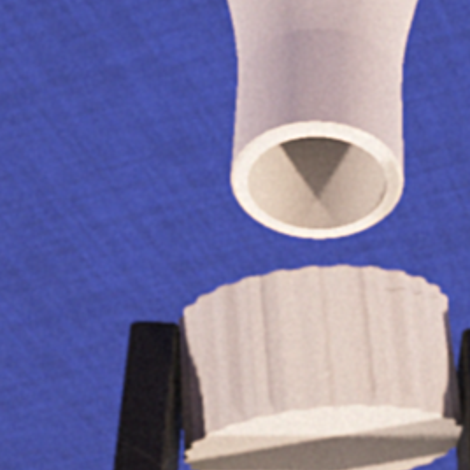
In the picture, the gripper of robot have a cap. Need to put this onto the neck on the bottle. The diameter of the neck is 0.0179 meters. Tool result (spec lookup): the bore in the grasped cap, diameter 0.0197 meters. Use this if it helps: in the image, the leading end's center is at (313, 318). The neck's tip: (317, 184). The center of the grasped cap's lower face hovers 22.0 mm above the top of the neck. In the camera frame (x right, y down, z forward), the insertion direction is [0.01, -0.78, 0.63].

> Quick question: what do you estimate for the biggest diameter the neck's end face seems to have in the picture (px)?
171 px
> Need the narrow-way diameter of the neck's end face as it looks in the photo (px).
114 px
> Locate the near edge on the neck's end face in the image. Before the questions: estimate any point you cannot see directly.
(318, 124)
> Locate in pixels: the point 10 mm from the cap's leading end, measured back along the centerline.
(322, 422)
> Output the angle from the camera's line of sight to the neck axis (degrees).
48.1°
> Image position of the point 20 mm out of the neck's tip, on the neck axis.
(313, 339)
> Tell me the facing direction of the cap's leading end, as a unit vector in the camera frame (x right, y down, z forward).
[-0.09, -0.92, 0.38]
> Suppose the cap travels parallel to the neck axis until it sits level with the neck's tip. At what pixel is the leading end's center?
(317, 145)
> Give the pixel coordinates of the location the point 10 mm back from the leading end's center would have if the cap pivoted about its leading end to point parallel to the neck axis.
(310, 409)
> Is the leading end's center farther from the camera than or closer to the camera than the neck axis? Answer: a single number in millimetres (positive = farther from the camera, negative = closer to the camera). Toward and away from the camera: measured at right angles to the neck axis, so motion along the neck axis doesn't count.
-6
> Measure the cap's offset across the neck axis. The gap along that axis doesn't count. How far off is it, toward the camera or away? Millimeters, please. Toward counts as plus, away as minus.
+6 mm
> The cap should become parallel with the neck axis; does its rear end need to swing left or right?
Left
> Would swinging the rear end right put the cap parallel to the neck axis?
No
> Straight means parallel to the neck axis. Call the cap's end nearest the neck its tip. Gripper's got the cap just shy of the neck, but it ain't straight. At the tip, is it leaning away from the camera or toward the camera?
Toward
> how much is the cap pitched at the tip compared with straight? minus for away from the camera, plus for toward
+16.1°
